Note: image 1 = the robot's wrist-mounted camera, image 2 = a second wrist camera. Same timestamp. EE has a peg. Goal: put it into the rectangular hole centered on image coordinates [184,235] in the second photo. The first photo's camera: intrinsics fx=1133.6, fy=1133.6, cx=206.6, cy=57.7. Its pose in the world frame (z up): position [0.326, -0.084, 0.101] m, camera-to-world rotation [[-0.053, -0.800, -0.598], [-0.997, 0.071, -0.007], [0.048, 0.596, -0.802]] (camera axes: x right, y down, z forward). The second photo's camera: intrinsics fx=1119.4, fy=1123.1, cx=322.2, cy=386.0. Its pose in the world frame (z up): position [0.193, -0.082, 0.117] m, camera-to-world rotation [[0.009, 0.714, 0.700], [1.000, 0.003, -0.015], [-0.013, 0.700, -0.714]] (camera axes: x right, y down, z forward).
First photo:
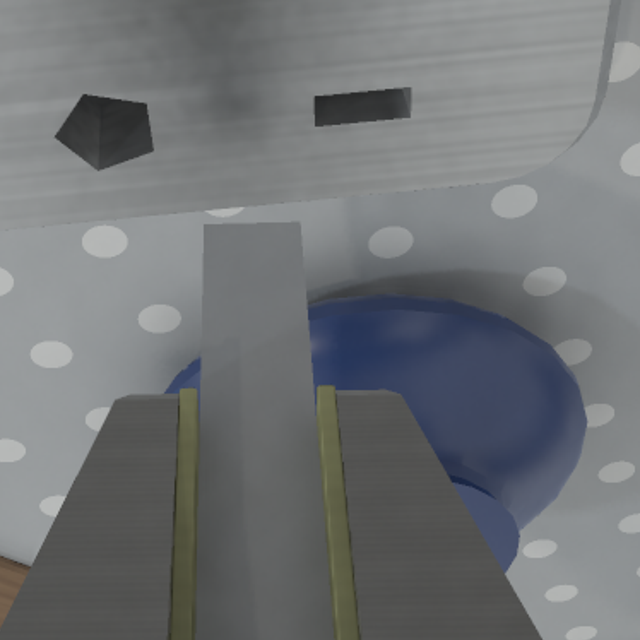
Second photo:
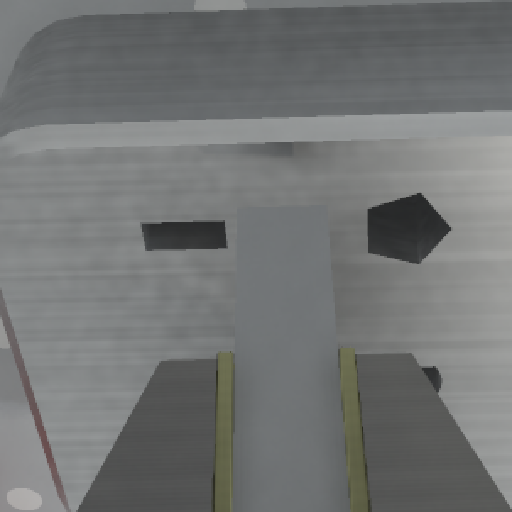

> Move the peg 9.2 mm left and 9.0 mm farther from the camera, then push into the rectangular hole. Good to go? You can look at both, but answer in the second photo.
Not yet. Swing the peg's rear end 3.6° left, pivoting on its tip. Turn it 2.4° counterclockwise, as seen from its rear end. Then make that move, and slide it straight in.
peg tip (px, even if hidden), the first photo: [252, 232]
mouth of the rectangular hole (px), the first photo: [362, 107]
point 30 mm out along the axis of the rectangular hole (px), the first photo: [433, 390]
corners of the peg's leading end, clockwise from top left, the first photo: [210, 224], [294, 222], [294, 240], [211, 242]
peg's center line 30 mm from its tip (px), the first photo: [262, 554]
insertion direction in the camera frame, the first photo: [-0.05, -0.60, 0.80]
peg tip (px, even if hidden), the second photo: [281, 216]
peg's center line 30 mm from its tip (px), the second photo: [290, 465]
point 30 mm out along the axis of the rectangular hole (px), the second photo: [148, 454]
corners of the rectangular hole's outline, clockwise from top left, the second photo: [140, 223], [224, 220], [227, 248], [145, 250]
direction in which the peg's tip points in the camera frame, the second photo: [-0.05, -0.72, 0.69]
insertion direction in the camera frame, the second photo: [0.01, -0.70, 0.71]
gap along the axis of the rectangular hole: 7.0 mm
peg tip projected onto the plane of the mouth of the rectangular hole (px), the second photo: [284, 174]
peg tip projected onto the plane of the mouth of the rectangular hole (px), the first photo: [246, 177]
